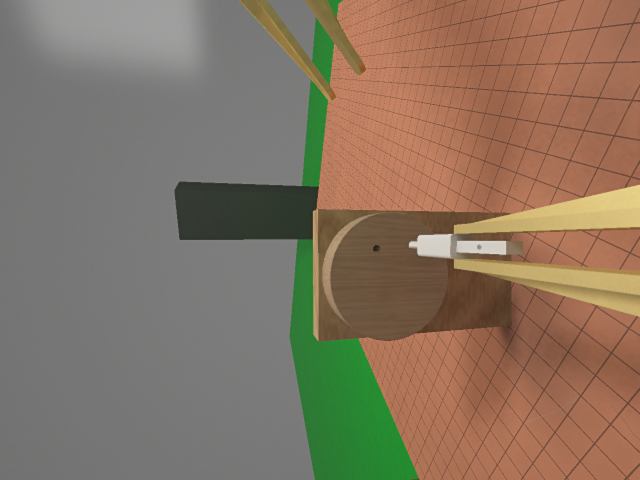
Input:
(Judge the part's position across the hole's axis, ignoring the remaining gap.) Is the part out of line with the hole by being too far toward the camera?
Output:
No
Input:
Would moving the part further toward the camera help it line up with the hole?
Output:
Yes
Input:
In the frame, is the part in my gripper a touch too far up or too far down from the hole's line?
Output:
up
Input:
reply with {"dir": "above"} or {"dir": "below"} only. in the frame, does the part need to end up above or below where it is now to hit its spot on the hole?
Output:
{"dir": "below"}
